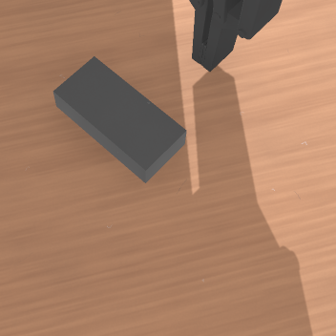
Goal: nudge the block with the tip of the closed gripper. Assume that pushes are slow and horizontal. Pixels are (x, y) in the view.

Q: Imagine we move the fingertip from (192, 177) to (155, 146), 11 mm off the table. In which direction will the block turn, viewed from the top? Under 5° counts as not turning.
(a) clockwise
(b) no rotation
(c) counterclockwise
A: b
